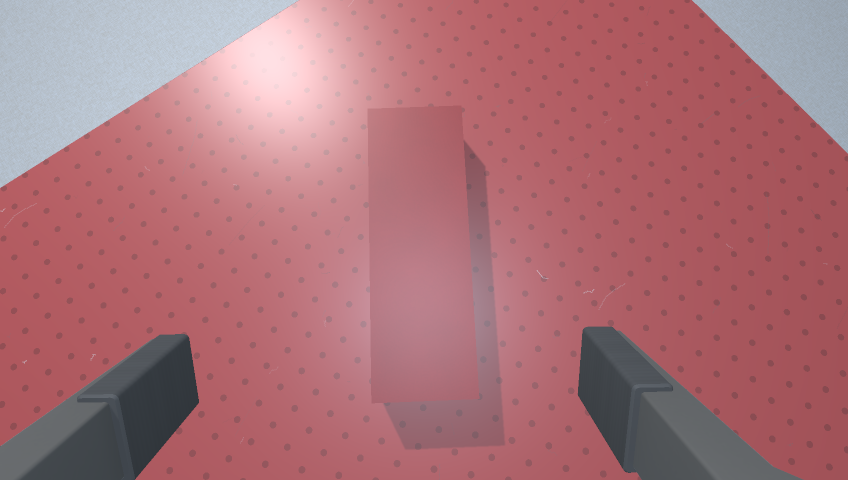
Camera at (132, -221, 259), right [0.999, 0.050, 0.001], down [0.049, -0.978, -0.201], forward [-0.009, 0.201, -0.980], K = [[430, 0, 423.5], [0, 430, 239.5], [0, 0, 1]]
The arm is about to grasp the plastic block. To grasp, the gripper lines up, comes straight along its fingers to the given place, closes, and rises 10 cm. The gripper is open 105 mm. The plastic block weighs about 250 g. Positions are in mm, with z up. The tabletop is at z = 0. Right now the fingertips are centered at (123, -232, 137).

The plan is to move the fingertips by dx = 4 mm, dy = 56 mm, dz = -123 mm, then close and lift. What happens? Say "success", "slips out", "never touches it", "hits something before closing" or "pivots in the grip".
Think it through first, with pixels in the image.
Open fingertips: (327, 250) and (509, 247)
Their height above the table: 14 mm
Way in: clear.
The fingers overlap it by 25 mm from their tips.
Width at the pads: 53 mm
Once gripped, the pads press on it head-on.
Weight: about 250 g
Center of mass: (419, 249)
The pads can hold that.
Answer: success

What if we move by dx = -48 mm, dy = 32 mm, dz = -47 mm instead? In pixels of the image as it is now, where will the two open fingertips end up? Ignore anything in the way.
(148, 267) and (413, 263)

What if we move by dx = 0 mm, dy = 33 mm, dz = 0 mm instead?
(213, 250) and (576, 243)

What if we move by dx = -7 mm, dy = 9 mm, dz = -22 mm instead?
(213, 332) and (534, 327)

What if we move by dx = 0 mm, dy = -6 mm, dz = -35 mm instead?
(244, 377) and (544, 372)

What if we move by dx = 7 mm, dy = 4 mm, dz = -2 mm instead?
(226, 356) and (603, 349)

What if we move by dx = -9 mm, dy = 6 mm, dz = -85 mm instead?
(272, 337) and (495, 333)

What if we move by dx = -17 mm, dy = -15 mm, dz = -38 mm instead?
(194, 400) and (493, 394)

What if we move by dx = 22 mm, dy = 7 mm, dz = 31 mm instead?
(227, 353) and (735, 343)
